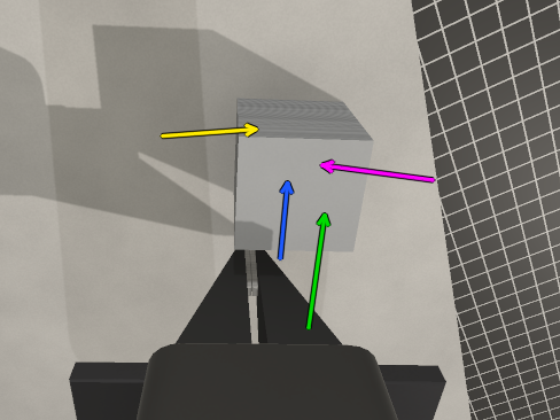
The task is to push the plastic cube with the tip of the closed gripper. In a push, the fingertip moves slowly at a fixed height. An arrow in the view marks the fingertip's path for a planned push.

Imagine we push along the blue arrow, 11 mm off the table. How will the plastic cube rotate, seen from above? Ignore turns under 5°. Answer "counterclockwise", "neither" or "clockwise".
neither
